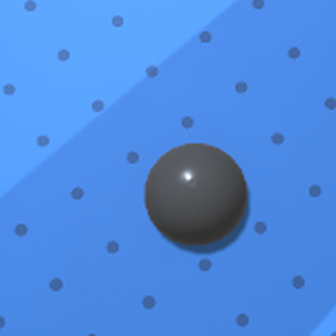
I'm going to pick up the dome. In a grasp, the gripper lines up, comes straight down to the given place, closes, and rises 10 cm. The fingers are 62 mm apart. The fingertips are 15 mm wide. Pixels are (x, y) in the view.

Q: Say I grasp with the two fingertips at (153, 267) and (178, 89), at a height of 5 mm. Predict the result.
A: It's held firmly, and lifts cleanly.
